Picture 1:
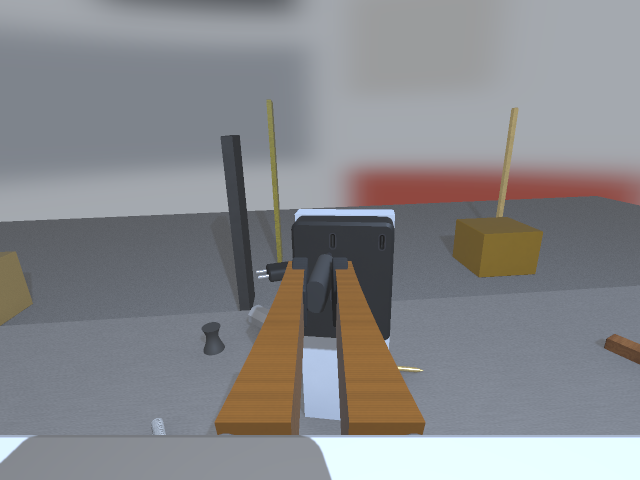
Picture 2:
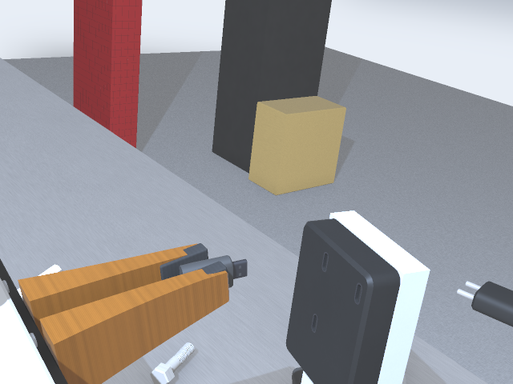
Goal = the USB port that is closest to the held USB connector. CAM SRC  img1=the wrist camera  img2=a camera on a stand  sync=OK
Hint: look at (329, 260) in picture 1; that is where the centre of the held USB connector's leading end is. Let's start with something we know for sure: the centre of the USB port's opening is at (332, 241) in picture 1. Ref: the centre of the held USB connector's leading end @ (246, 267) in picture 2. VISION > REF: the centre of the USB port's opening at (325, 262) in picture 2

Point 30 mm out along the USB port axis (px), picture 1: (325, 261)
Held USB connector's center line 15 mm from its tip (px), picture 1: (322, 278)
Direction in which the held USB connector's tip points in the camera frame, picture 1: [0.21, -0.44, 0.88]
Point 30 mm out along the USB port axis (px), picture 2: (265, 270)
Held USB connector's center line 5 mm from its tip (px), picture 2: (235, 270)
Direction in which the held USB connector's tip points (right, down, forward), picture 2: [0.93, -0.17, 0.32]
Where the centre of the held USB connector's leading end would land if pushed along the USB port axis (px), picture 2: (330, 255)
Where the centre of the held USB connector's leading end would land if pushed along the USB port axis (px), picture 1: (338, 232)
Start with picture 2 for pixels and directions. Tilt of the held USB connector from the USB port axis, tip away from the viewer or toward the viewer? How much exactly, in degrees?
7 degrees toward
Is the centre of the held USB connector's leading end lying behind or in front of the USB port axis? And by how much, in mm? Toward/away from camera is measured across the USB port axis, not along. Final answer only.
5.4 mm in front
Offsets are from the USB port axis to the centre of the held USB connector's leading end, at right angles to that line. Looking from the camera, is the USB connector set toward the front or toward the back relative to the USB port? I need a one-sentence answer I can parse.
It is set toward the front.
